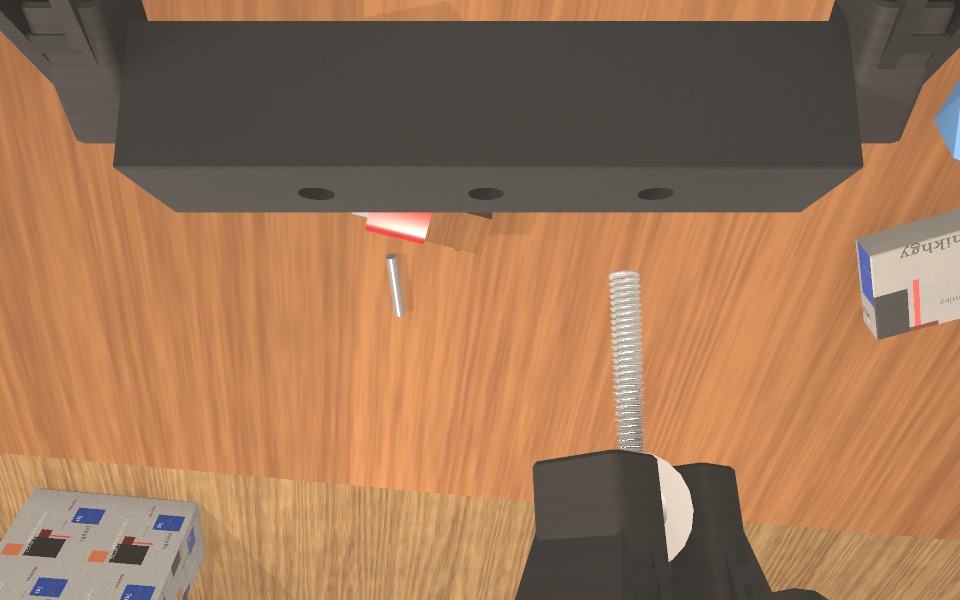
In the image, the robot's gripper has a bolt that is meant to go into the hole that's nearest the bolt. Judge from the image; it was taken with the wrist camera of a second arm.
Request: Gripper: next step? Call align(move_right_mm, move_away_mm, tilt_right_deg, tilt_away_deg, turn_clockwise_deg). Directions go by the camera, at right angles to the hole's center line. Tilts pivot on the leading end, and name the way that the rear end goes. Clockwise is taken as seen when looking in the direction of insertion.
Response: align(4.3, -2.2, 0, 0, 0)
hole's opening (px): (655, 194)
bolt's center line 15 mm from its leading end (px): (628, 391)
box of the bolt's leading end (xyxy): [609, 270, 639, 276]
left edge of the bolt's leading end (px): (608, 274)
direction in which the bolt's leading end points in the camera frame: [0.00, -0.98, 0.19]
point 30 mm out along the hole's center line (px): (667, 436)
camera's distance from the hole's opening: 9.4 cm
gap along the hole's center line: 9.6 mm
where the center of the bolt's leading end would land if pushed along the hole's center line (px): (621, 201)
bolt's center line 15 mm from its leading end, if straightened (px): (628, 391)
